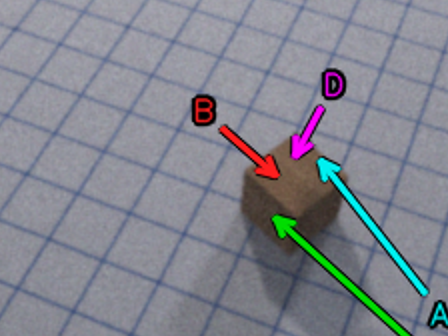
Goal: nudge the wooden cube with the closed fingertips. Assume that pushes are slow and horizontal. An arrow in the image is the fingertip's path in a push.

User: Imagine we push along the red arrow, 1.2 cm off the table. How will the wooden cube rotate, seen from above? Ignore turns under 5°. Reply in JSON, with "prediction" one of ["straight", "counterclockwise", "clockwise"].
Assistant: {"prediction": "straight"}
